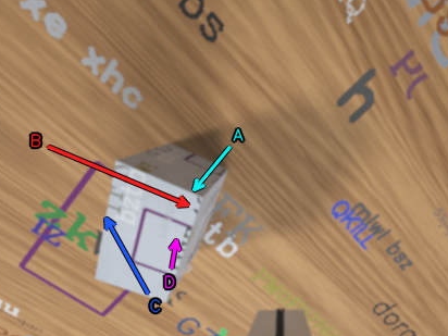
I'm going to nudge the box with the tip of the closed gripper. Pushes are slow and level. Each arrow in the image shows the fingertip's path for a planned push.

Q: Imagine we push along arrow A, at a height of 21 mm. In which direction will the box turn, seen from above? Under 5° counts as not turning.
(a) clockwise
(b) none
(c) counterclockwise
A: b
